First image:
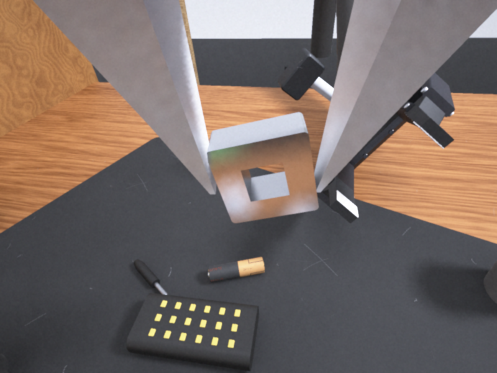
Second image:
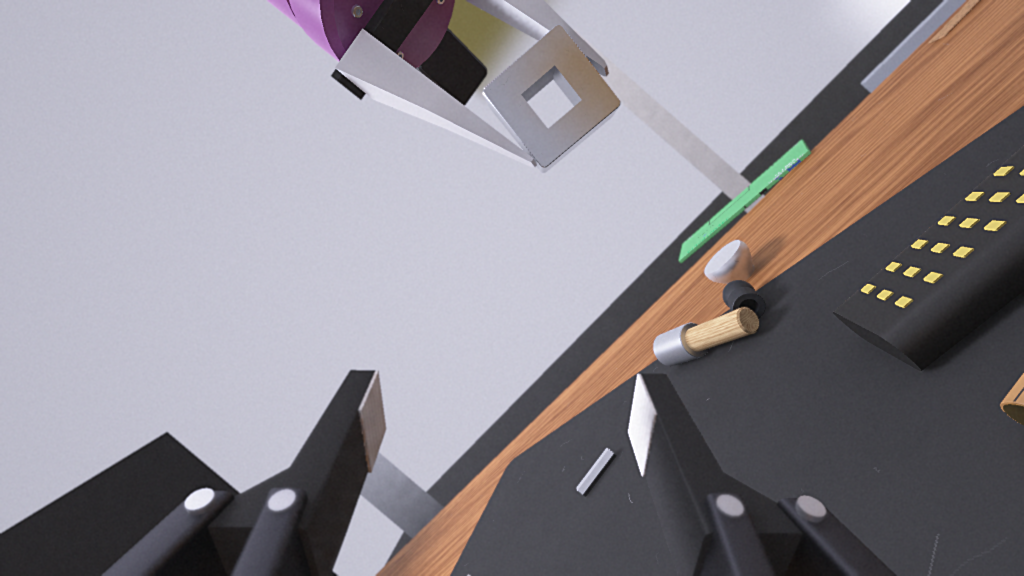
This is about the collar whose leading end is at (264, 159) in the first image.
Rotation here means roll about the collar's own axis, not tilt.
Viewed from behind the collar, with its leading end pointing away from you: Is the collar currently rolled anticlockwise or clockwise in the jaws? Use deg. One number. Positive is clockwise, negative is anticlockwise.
-12

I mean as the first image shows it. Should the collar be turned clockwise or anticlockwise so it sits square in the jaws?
clockwise

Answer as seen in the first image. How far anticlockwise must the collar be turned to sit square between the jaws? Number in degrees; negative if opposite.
-12
